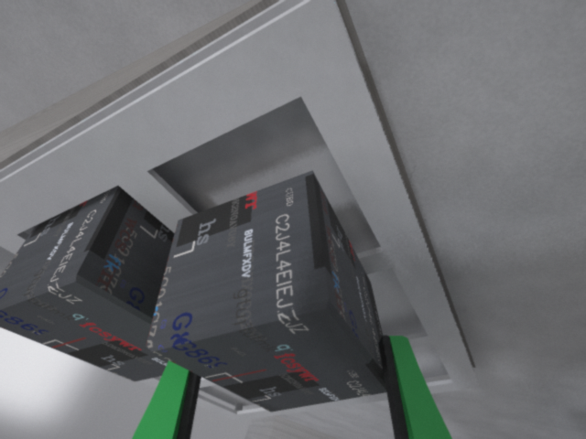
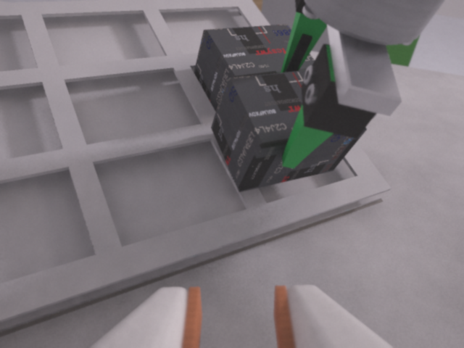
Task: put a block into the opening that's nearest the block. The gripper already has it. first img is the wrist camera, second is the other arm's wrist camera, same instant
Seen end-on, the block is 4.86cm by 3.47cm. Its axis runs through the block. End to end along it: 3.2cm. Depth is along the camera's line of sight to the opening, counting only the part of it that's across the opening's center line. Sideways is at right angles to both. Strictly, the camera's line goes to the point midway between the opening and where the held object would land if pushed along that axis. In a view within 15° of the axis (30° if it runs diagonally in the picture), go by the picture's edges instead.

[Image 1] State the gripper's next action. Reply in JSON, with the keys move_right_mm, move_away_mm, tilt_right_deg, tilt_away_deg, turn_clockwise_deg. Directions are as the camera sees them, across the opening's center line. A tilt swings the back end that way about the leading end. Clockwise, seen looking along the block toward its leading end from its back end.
{"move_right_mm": -2.2, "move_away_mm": -11.9, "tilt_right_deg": -3, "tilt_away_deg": 0, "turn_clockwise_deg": -3}

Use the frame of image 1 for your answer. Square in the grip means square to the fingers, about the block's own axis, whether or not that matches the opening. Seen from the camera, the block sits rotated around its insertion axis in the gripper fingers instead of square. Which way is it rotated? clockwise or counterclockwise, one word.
counterclockwise

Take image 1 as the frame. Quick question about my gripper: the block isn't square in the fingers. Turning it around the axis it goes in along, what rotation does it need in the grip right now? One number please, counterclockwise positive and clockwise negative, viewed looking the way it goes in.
-26°
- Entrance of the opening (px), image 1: (279, 216)
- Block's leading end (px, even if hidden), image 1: (286, 252)
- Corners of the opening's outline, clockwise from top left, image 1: (146, 171), (301, 96), (383, 251), (266, 285)
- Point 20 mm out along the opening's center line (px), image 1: (276, 283)
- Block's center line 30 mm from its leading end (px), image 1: (290, 363)
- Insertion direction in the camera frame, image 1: [0.00, -0.73, 0.69]
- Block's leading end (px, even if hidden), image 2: (271, 150)
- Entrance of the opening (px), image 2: (294, 155)
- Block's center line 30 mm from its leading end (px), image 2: (296, 106)
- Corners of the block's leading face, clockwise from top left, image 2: (212, 130), (299, 116), (329, 170), (239, 191)
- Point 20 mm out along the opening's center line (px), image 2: (311, 127)
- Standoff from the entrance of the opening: 2.3 mm
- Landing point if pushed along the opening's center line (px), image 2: (270, 153)
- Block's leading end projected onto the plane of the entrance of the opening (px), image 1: (286, 245)
